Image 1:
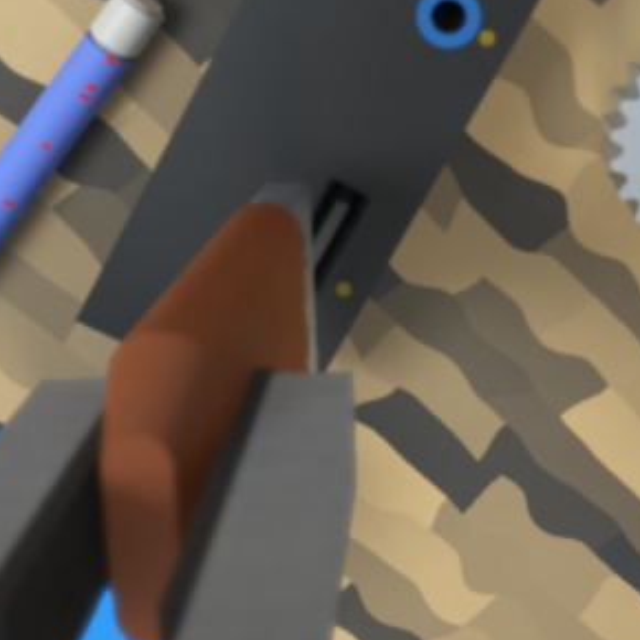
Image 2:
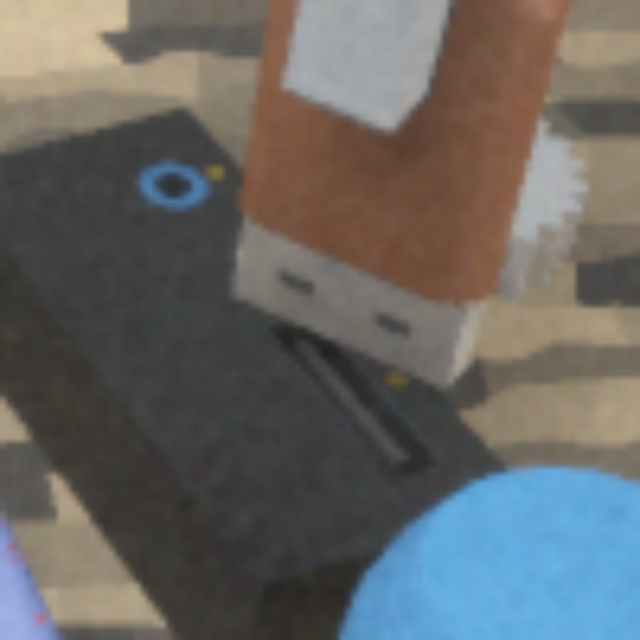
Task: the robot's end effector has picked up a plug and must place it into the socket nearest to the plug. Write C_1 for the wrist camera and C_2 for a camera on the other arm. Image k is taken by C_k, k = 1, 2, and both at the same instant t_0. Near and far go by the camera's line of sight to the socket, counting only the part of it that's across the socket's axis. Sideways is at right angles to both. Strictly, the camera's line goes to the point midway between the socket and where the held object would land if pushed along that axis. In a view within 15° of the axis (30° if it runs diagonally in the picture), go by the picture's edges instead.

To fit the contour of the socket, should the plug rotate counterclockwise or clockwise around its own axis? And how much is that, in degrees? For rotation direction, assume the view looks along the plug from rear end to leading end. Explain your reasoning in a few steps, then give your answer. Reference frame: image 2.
Across its leading end, its midline runs from (242, 282) to (458, 377)
Matched to the socket, that would run from (285, 256) to (414, 405)
So it's rolled about 30° counterclockwise
=> 30 degrees clockwise
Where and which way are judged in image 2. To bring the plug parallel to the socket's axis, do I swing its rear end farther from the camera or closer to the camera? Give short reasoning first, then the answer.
If it were straight, the plug would be seen about 51° from end-on
It's seen about 48° from end-on
Its rear end leans 51 - 48 = 3° closer to the camera, so its leading end points farther from the camera
=> farther
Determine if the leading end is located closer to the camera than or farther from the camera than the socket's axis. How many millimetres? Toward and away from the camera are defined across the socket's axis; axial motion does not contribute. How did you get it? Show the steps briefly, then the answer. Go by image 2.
Image 2: leading end at (348, 328), socket at (351, 394)
Image 1: leading end at (292, 280), socket at (306, 269)
Let g be the gap along the axis, d the offset away from image 2's camera, and s the offset to the right in image 2
s ≈ -2.1 mm
In image 2 it looks 6.8 mm out along the axis: 0.76 g + 0.65 d = 6.8
In image 1 it looks 1.9 mm out along the axis: 0.4 g - 0.59 d + 0.7 s = 1.9
Solving: g = 8.8 mm, d = 0.2 mm
=> 0.2 mm farther
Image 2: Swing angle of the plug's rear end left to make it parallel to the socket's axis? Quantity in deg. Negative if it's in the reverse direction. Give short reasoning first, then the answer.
Leading end at (348, 328)
20 mm back along its center line: (378, 182)
If it were straight, that would be at (387, 178)
The difference has a component of 7.7 px left
At about 9.99 px/mm, that's 7.7 / 9.99 = 0.8 mm
Its rear end leans asin(0.8 / 20) = 2° that way, so its leading end points right
=> -2
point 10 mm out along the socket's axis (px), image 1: (295, 299)
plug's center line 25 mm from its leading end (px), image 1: (240, 372)
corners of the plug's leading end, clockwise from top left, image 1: (266, 182), (310, 182), (317, 375), (275, 375)
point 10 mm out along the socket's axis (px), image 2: (369, 325)
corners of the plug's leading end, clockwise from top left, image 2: (255, 268), (470, 362), (446, 391), (230, 296)
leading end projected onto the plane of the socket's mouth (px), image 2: (333, 389)
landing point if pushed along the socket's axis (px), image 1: (302, 255)
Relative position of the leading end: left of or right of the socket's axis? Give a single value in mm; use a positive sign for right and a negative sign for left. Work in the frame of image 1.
-1.2
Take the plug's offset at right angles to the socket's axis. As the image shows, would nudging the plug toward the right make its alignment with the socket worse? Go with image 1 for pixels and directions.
No
